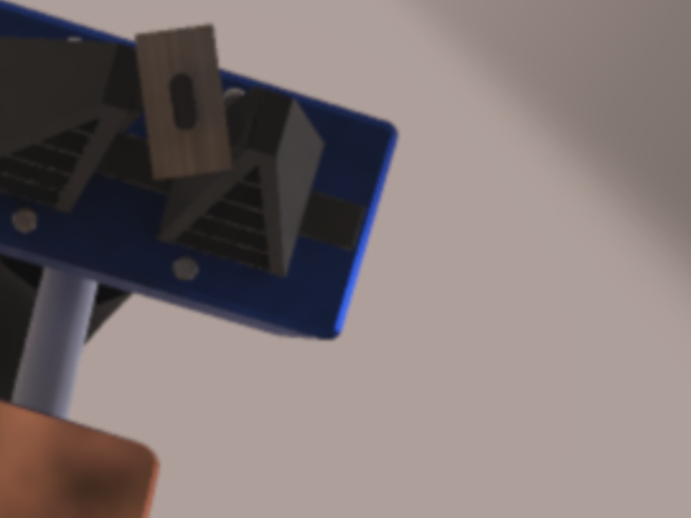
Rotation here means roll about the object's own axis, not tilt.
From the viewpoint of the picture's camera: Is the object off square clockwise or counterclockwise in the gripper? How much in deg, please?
25 degrees counterclockwise
